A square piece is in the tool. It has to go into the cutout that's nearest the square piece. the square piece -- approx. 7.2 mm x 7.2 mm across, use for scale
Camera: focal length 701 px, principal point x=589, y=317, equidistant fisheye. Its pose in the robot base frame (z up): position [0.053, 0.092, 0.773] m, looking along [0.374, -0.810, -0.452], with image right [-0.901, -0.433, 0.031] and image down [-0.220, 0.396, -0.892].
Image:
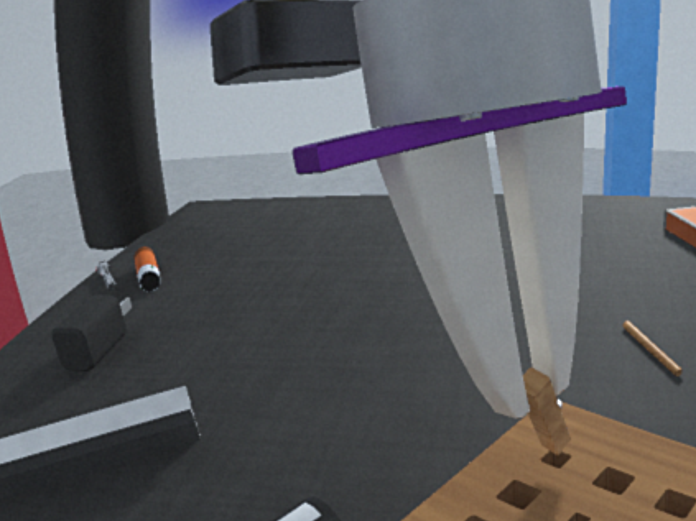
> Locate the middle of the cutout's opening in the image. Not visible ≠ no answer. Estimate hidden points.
x=555, y=458
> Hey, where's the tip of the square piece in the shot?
x=556, y=441
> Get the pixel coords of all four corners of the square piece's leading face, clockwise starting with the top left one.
x=554, y=427, x=572, y=438, x=558, y=455, x=540, y=444
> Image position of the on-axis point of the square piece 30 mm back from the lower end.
x=536, y=390
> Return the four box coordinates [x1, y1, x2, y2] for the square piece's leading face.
[540, 427, 572, 455]
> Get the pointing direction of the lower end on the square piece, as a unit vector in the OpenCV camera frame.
[0.14, 0.61, 0.78]
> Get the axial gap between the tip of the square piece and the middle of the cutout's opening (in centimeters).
0.67 cm
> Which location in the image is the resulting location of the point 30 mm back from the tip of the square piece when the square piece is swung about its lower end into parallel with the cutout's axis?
x=556, y=358
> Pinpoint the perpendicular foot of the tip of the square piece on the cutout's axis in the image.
x=556, y=441
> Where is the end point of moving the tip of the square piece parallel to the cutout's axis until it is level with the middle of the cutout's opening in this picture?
x=555, y=458
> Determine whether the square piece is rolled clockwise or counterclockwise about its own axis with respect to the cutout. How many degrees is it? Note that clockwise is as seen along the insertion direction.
Hard to tell from this view: somewhere between 29.0 degrees clockwise and 2.0 degrees clockwise. I'd look again from closer, or from another side.
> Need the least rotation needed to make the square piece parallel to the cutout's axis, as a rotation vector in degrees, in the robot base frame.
[27, 1, 0]
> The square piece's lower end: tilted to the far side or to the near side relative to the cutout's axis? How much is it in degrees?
Far side, 24.6 degrees
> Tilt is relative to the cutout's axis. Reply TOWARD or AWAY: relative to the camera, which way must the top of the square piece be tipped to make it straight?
AWAY
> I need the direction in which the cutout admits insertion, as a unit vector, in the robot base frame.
[0.00, 0.00, -1.00]
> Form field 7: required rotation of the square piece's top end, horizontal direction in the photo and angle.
Right, 10.8°
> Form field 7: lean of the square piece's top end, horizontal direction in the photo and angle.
Left, 10.8°
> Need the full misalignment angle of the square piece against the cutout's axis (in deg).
26.7 degrees
